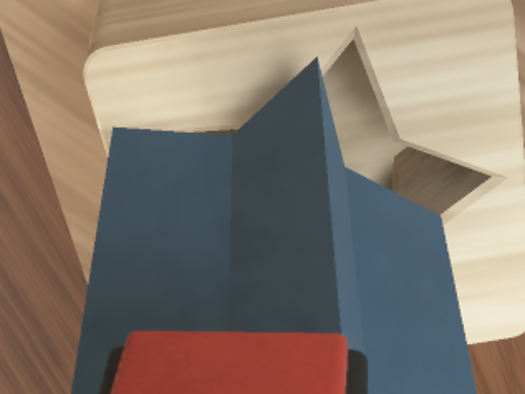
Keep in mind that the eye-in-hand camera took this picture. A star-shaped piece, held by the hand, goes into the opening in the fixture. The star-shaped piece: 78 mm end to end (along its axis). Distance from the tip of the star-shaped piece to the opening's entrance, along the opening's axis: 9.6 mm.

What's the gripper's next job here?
Roll the star-shaped piece 8° anticlockwise, as seen from its tail end. Move the star-shaped piece 7.6 mm to the right and 3.6 mm away from the viewer. Then push it straight in.
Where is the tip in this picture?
(268, 221)
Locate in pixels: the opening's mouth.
(327, 207)
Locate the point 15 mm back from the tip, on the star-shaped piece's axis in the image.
(269, 285)
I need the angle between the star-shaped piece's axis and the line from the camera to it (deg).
29
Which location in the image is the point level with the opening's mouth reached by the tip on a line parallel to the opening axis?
(267, 183)
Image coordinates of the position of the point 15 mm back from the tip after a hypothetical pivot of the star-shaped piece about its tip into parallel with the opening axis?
(269, 285)
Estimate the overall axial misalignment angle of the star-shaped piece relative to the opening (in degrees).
0
